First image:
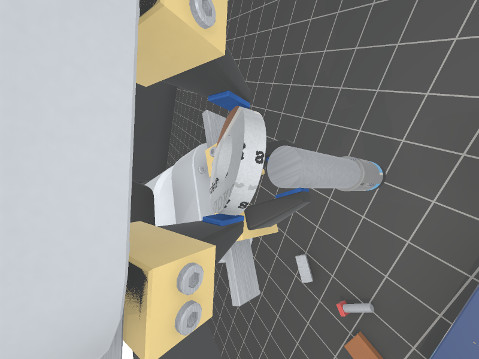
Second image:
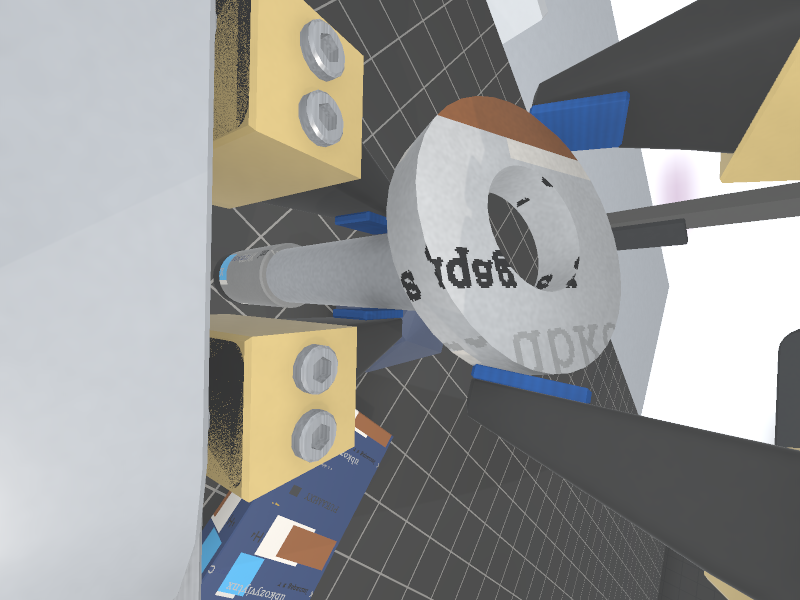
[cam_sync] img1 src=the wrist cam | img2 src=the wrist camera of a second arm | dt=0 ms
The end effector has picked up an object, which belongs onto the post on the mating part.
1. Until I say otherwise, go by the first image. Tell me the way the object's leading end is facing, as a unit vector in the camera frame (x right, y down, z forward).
[0.93, 0.17, 0.33]
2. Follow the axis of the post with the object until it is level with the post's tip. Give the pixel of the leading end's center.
[269, 166]
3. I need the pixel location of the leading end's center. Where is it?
[241, 163]
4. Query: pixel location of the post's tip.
[282, 166]
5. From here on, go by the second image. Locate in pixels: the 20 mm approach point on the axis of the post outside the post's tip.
[530, 265]
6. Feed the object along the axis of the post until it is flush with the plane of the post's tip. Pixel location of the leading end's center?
[418, 252]
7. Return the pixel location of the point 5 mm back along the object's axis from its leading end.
[522, 234]
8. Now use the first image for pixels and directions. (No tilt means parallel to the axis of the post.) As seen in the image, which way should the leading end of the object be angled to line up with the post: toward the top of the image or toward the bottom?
top
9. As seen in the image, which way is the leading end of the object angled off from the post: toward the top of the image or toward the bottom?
bottom
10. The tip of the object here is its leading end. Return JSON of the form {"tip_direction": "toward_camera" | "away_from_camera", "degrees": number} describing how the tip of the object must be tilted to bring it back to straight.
{"tip_direction": "away_from_camera", "degrees": 21}
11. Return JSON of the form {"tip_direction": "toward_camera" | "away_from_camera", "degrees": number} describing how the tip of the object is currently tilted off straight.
{"tip_direction": "toward_camera", "degrees": 21}
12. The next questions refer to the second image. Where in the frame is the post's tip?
[439, 269]
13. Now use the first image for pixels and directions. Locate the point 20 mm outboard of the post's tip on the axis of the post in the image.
[249, 163]
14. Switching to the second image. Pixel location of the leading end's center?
[498, 245]
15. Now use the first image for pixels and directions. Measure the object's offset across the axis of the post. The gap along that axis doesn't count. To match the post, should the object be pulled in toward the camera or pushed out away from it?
Pulled in
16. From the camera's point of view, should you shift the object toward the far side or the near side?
The near side
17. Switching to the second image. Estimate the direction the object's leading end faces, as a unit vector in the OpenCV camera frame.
[-0.50, 0.23, 0.84]
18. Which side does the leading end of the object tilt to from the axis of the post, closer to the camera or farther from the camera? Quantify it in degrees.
farther, 15°
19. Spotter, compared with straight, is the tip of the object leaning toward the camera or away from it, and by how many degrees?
Away from the camera, 15°
